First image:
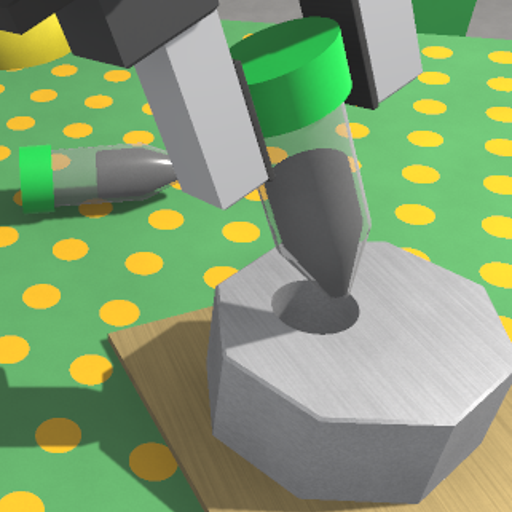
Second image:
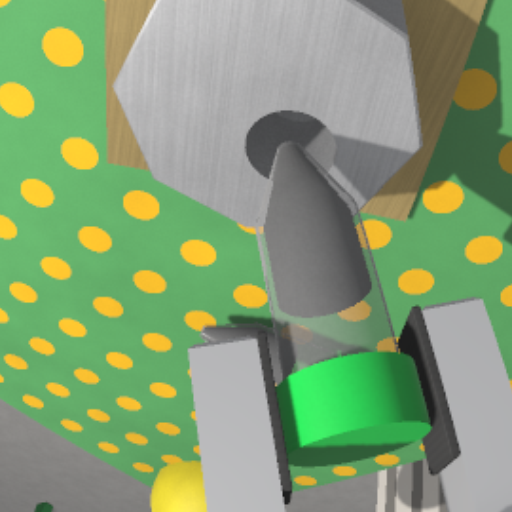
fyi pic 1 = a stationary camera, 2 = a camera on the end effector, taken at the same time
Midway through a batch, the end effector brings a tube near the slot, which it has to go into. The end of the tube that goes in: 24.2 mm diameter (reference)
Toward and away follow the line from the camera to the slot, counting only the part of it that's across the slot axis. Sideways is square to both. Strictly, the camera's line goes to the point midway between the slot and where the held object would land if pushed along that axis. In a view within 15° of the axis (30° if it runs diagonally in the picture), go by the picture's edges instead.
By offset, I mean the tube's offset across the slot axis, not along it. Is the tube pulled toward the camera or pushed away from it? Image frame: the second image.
pulled
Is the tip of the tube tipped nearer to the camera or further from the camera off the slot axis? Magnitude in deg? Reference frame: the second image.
Nearer, 12°
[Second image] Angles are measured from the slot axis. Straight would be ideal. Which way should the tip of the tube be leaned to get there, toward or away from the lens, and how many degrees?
Away from the lens, 12°
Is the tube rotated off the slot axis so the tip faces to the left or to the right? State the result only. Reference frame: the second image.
Left
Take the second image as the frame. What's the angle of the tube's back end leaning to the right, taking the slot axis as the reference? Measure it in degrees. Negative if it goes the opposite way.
18
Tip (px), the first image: (338, 293)
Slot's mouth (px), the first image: (314, 306)
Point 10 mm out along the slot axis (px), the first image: (320, 280)
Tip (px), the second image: (289, 149)
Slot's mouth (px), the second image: (290, 149)
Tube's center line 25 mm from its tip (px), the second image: (310, 232)
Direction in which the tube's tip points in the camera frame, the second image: [-0.12, -0.84, 0.53]
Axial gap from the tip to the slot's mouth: 10.6 mm
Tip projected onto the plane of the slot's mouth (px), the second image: (292, 126)
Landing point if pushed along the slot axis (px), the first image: (331, 321)
